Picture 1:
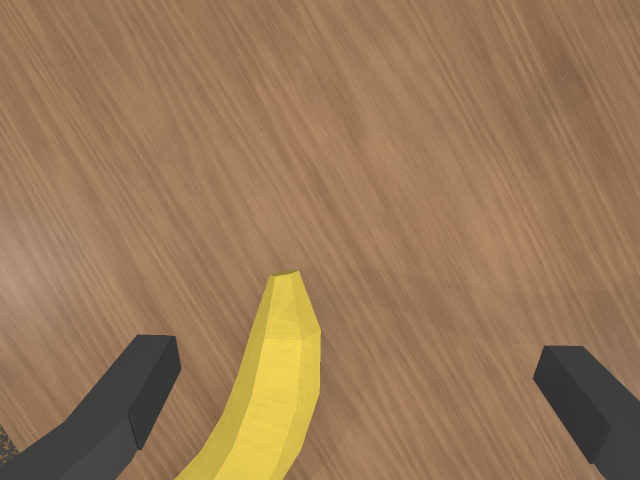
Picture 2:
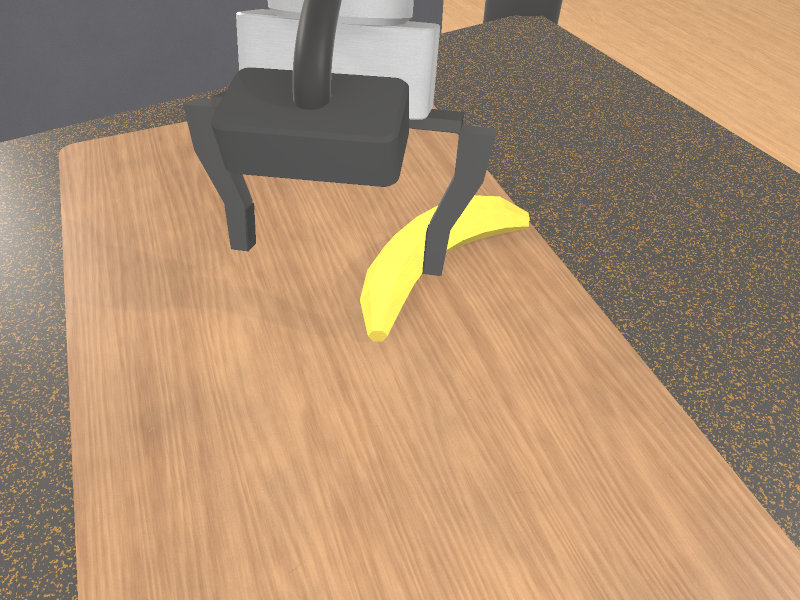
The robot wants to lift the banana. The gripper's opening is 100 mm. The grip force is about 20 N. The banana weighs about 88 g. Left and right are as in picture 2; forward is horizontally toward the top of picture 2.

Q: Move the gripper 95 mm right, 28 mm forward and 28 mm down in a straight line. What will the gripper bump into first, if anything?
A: The banana
